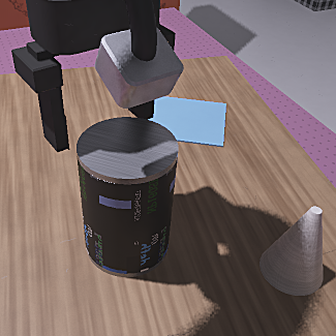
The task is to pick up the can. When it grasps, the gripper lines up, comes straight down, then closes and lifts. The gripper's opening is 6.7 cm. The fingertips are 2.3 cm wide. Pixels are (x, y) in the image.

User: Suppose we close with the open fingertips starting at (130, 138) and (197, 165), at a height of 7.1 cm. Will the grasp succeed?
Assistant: No
